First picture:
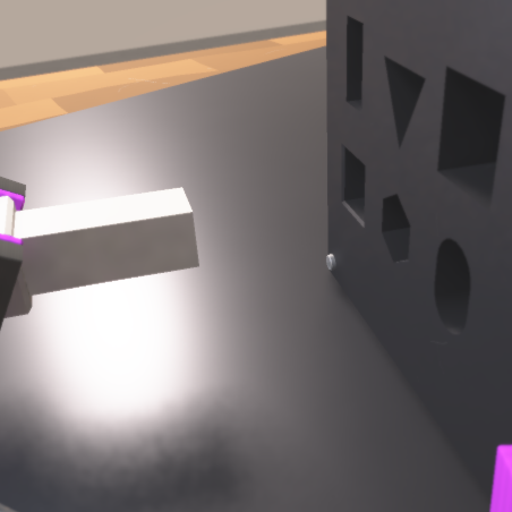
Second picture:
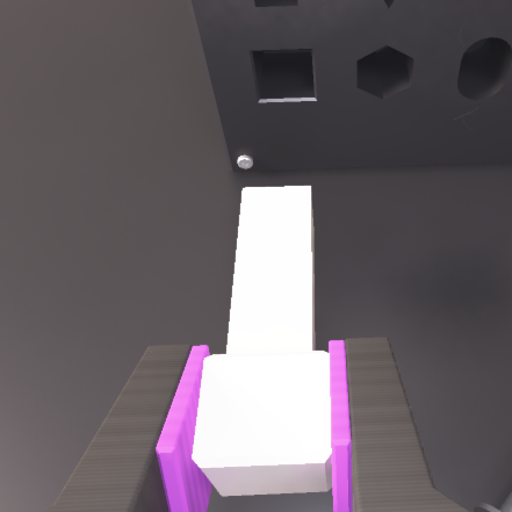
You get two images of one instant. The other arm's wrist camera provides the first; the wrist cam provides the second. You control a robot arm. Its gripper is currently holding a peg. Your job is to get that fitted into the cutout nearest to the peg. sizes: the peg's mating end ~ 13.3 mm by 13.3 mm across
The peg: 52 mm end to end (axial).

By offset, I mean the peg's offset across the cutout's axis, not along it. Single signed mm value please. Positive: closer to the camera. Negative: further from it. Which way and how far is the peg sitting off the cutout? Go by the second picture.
-4.2
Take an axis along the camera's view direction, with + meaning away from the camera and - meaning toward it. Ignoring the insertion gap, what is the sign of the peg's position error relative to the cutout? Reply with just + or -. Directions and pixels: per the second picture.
+
